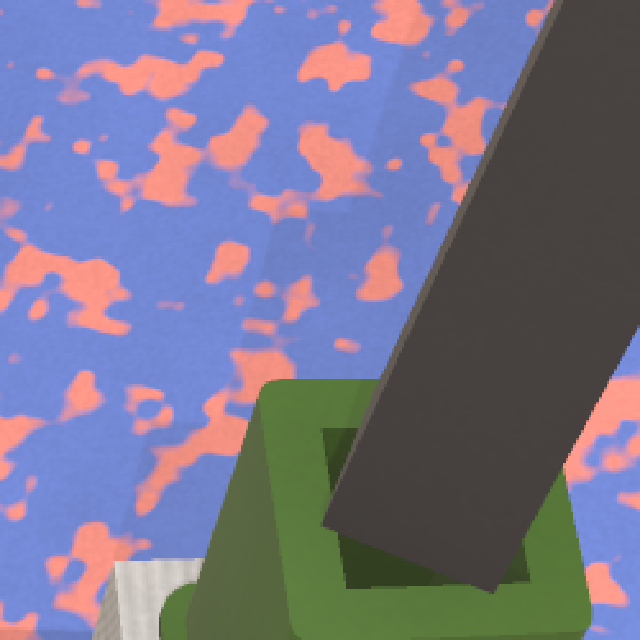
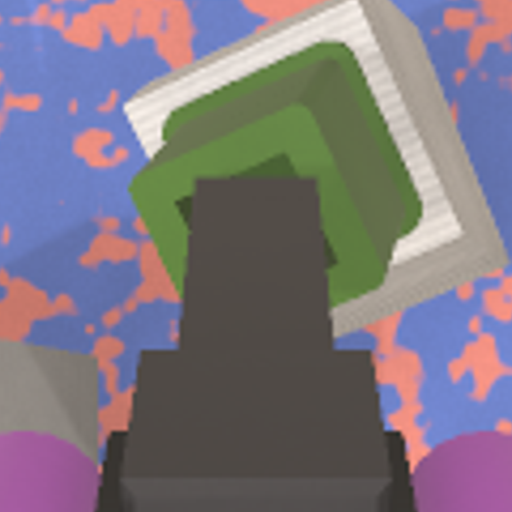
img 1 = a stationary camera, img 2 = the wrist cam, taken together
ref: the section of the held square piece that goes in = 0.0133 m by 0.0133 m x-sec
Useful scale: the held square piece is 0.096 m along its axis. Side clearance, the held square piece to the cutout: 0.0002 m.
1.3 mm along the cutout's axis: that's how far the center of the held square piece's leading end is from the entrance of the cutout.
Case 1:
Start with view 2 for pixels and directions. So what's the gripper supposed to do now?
Swing the held square piece's rear end 7 degrees to the left and 3 degrees toward the top of the picture, pivoting on its tip. Roll it 26 degrees anticlockwise, as seen from its rear end. Then push it straight in.
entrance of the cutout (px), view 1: (425, 504)
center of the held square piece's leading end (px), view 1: (430, 495)
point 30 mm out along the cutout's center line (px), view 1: (527, 268)
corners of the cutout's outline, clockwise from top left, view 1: (321, 427), (500, 425), (531, 582), (346, 589)
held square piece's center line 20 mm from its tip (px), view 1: (518, 320)
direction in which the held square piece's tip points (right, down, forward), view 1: [-0.42, 0.64, 0.64]
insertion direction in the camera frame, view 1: [-0.36, 0.57, 0.74]
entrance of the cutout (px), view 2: (256, 232)
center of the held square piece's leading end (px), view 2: (255, 235)
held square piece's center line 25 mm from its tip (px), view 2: (255, 303)
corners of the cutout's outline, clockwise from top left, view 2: (174, 201), (286, 151), (339, 263), (228, 311)
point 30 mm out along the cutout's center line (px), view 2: (217, 301)
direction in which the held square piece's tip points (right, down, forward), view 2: [0.00, -0.36, 0.93]
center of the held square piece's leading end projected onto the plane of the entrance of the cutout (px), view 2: (257, 233)
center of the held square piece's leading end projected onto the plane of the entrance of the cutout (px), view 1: (426, 504)
